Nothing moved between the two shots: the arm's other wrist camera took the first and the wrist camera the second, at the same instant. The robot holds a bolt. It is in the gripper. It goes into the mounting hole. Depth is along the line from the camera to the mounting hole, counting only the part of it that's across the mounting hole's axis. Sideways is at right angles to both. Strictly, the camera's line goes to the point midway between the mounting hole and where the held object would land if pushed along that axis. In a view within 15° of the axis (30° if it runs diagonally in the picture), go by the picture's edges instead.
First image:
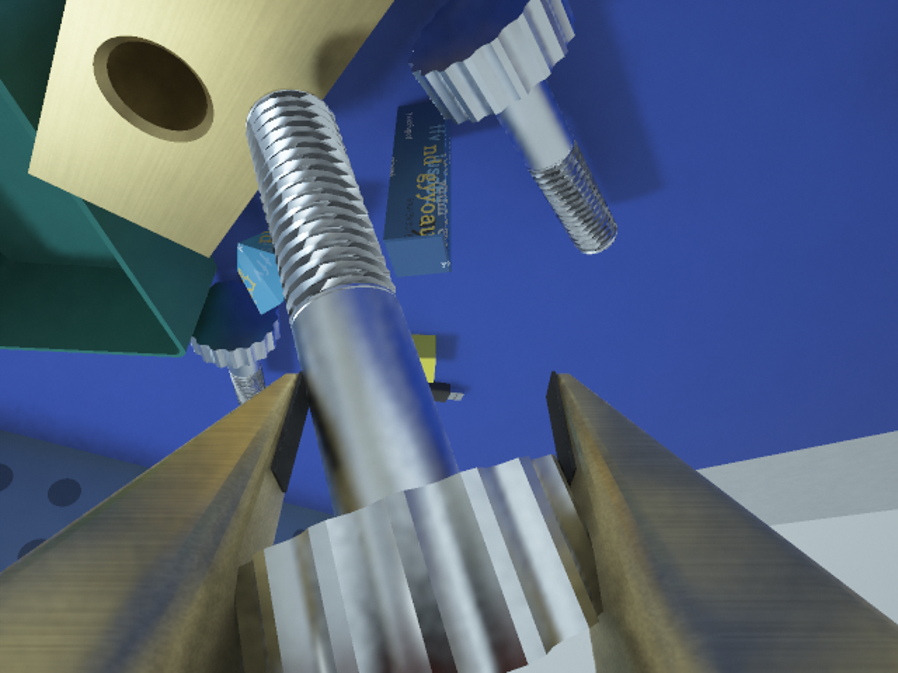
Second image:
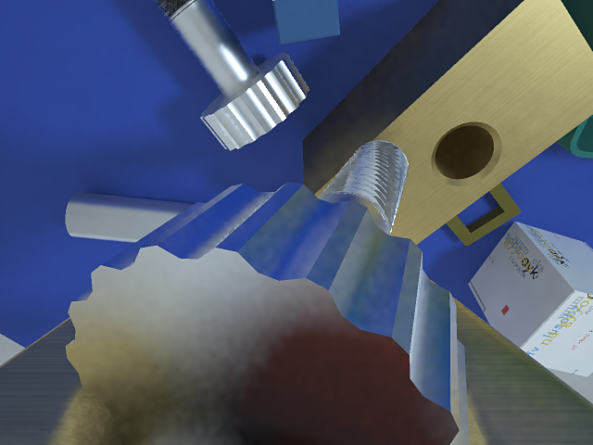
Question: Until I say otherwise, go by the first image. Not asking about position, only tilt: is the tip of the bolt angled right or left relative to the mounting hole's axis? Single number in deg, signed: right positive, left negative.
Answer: -19
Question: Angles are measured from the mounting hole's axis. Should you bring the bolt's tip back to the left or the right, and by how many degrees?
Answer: The right, 19°
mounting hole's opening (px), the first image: (155, 94)
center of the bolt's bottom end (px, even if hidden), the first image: (291, 126)
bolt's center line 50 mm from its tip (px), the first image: (344, 307)
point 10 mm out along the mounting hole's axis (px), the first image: (140, 117)
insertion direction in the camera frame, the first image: [0.00, -0.83, 0.56]
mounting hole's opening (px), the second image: (466, 155)
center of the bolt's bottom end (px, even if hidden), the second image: (379, 167)
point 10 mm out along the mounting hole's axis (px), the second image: (476, 167)
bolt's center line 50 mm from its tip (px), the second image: (347, 227)
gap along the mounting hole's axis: 0.0121 m
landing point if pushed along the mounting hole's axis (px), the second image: (373, 153)
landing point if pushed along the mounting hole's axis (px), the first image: (300, 97)
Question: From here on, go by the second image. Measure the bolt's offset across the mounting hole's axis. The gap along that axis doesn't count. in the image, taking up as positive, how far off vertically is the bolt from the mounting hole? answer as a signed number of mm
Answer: +0.9 mm
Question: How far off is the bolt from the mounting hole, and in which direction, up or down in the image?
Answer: 0.9 mm up
